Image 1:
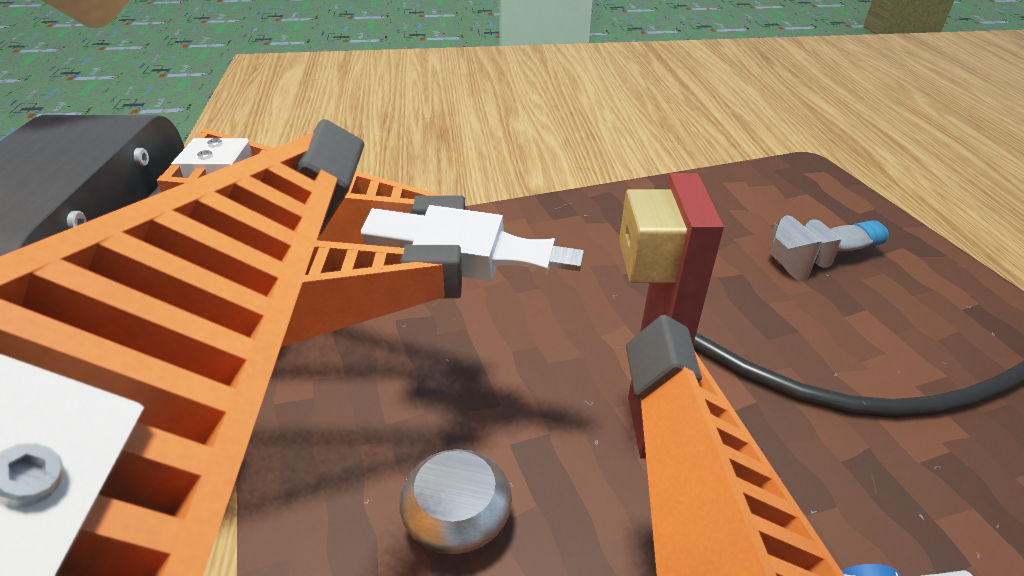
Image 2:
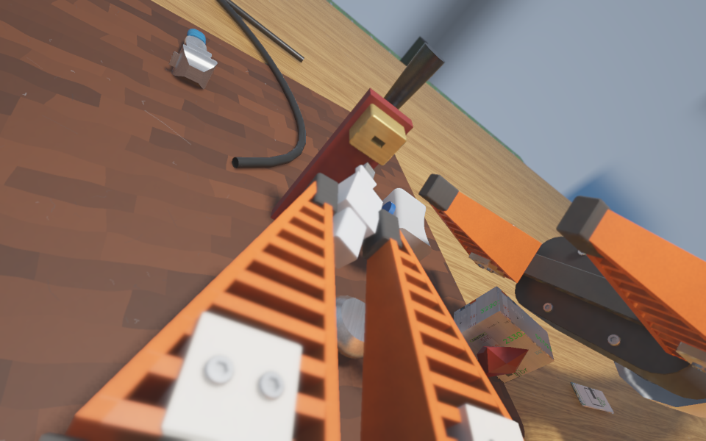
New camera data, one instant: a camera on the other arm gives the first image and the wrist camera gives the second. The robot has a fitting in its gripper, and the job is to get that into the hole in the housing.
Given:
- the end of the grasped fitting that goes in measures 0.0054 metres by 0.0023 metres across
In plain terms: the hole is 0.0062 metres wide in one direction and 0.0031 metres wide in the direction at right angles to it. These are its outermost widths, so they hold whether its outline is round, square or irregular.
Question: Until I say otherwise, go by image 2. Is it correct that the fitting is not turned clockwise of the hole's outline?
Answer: No
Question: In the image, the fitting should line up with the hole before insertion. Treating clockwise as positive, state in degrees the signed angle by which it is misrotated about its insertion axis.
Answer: +13°
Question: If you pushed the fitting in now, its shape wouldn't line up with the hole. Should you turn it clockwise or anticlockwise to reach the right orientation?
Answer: Turn it anticlockwise.
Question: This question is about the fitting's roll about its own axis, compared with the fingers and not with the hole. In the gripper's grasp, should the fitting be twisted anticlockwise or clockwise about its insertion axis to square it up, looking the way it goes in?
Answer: Anticlockwise
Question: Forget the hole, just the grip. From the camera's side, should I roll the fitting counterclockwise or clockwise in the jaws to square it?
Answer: counterclockwise
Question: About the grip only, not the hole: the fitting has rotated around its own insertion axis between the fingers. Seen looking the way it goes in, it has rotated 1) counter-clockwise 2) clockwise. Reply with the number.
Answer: 2
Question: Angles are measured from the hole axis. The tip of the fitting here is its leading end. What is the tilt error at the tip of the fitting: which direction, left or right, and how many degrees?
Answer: Right, 10°
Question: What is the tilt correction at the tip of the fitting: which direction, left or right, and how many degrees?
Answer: Left, 10°
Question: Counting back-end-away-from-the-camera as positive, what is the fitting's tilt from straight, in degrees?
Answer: -10 degrees
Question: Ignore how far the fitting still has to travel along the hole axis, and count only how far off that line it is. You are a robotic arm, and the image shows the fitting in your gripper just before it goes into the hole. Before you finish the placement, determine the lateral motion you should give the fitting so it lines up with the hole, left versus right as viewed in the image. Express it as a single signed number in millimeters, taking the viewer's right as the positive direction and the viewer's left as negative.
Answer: +4.8 mm
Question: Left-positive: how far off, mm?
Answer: 4.8 mm
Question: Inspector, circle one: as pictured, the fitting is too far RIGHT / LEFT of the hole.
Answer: Left
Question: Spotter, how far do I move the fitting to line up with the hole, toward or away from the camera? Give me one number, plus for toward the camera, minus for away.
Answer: +5.8 mm
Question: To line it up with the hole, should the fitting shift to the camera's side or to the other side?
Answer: the camera's side
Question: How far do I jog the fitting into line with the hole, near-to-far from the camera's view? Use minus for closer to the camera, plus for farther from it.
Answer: -5.8 mm
